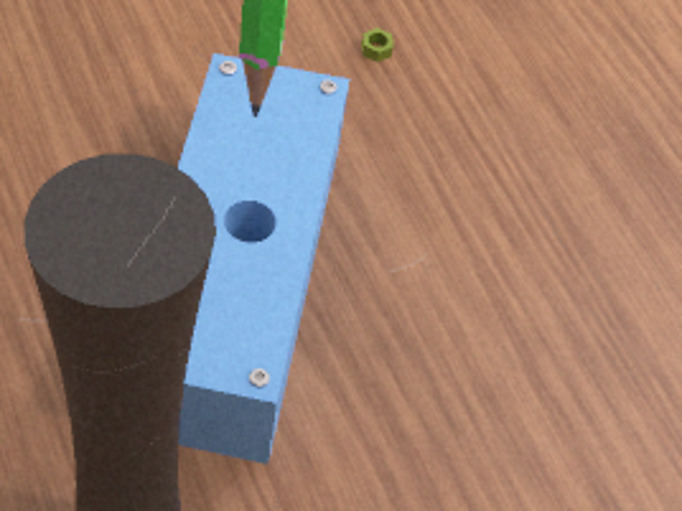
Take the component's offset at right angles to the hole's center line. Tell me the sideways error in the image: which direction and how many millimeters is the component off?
Left, 1.1 mm

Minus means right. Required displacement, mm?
-1.1 mm

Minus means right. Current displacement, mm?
1.1 mm
